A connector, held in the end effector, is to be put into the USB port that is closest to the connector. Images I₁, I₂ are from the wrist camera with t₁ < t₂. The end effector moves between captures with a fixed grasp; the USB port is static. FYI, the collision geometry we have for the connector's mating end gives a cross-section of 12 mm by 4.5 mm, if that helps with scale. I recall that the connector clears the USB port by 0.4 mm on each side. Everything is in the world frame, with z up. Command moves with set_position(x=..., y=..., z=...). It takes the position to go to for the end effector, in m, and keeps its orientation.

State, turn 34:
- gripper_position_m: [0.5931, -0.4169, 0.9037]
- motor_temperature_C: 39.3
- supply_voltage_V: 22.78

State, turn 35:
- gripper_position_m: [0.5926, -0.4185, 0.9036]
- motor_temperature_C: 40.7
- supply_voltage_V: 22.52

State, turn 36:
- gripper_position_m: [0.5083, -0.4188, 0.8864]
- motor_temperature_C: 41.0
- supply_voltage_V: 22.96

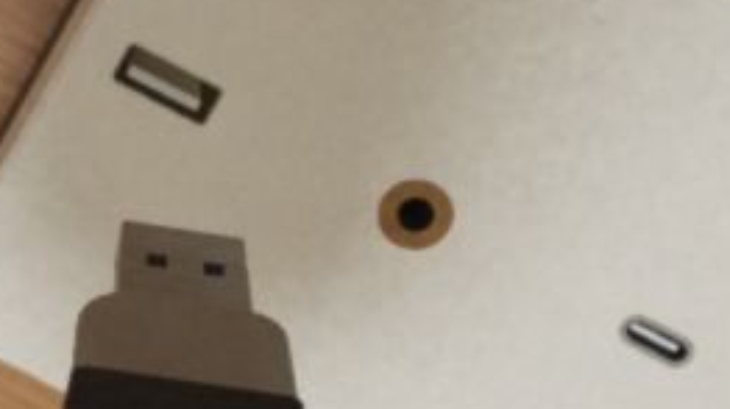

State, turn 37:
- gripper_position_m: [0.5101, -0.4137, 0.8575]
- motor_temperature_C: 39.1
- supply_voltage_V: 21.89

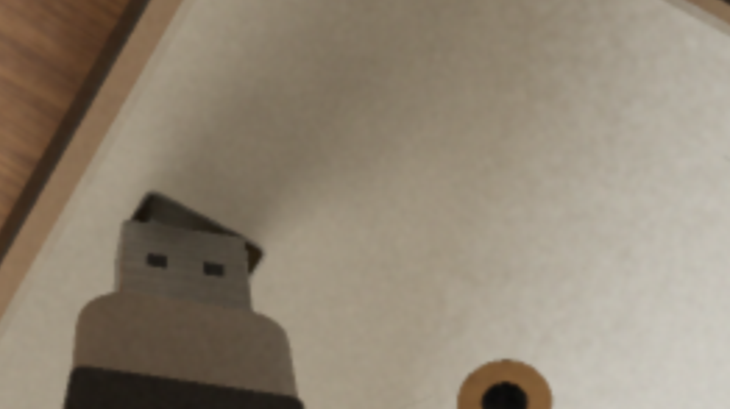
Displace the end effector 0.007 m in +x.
set_position(x=0.5171, y=-0.4137, z=0.8575)
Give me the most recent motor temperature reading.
39.1 C
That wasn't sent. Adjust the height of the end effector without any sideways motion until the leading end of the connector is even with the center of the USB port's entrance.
set_position(x=0.5101, y=-0.4137, z=0.8569)
